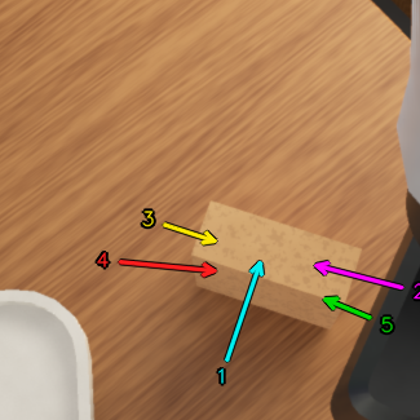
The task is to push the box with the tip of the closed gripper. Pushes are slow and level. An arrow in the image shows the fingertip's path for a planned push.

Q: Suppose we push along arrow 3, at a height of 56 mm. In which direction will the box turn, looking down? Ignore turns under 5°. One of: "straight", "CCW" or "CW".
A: straight
